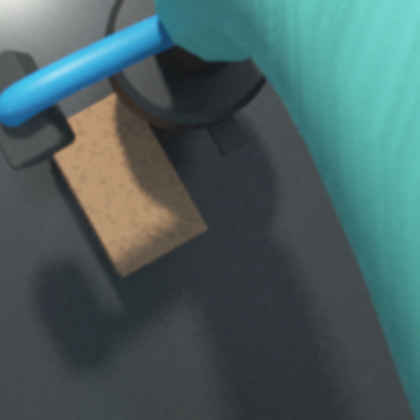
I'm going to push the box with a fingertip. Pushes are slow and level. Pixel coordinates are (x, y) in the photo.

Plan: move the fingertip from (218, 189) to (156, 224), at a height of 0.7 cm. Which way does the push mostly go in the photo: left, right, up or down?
left

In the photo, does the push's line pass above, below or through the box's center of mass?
Below it

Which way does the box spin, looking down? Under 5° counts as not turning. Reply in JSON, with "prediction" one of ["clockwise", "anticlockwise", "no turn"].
{"prediction": "clockwise"}
